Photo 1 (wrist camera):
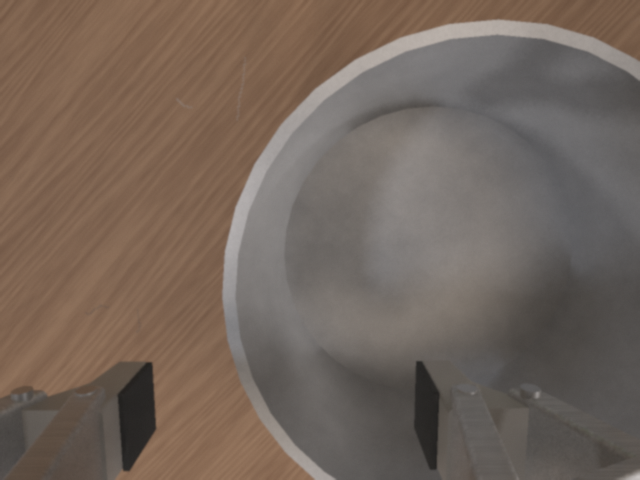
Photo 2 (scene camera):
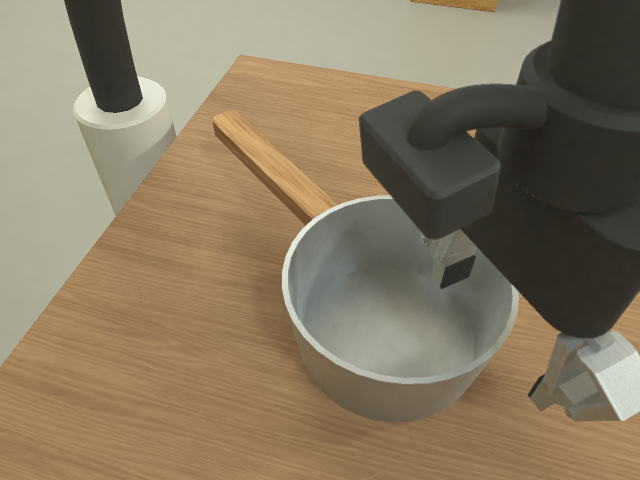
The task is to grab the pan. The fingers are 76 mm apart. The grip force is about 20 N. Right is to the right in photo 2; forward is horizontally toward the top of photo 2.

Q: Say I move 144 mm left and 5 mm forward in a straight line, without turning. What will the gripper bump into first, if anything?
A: The pan
